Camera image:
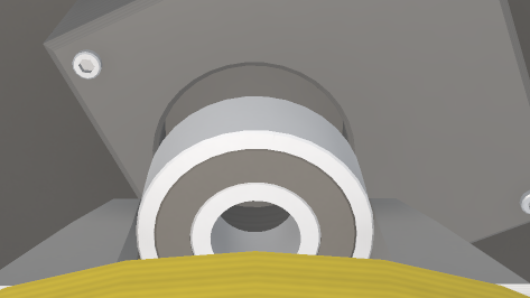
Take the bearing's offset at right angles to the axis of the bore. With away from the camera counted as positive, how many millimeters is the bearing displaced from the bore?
-3 mm
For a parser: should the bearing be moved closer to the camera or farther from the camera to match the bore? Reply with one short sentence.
It should be moved farther from the camera.
